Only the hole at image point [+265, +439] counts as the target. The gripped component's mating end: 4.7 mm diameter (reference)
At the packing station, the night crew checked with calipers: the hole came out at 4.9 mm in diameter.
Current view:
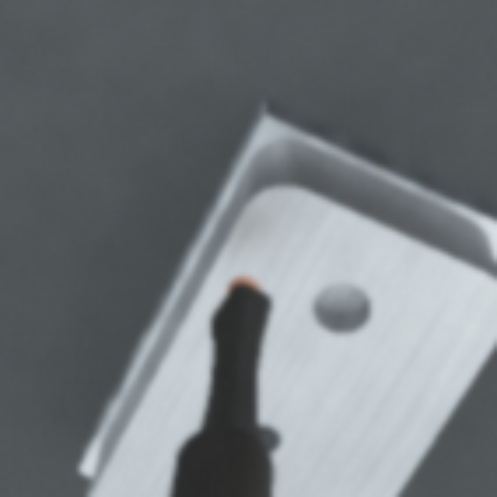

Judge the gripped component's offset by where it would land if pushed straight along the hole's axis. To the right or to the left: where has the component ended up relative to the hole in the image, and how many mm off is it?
To the left, 4.6 mm
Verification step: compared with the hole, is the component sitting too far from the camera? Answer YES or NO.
NO
